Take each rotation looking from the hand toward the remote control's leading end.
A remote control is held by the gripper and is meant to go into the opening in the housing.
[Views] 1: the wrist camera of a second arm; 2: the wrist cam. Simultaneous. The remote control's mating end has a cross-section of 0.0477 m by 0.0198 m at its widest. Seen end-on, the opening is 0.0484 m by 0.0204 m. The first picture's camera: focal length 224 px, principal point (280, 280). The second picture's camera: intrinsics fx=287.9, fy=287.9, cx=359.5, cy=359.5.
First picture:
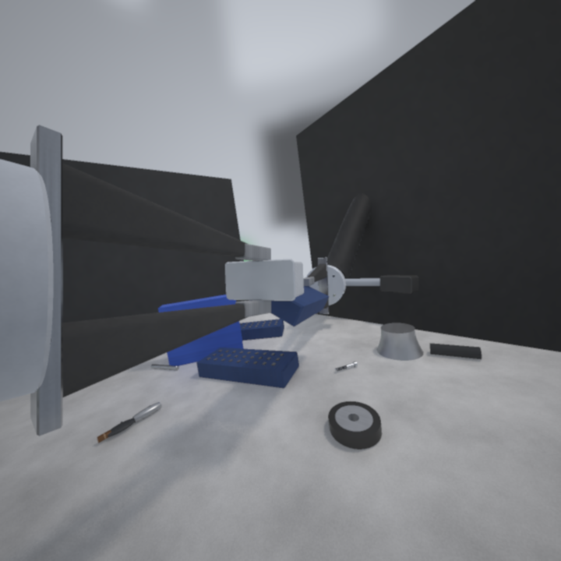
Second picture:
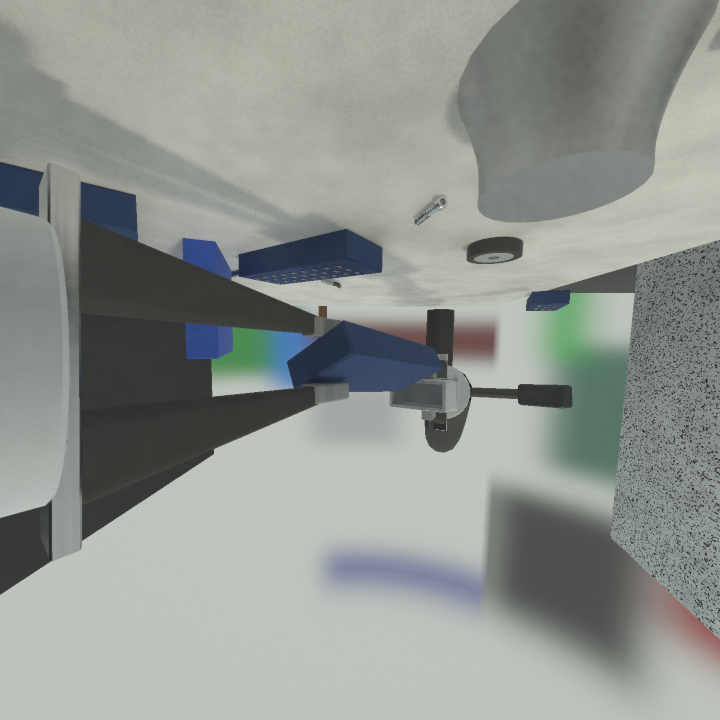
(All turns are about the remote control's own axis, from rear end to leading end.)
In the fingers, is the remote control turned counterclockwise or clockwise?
Counterclockwise
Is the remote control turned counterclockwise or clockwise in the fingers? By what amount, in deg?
27 degrees counterclockwise
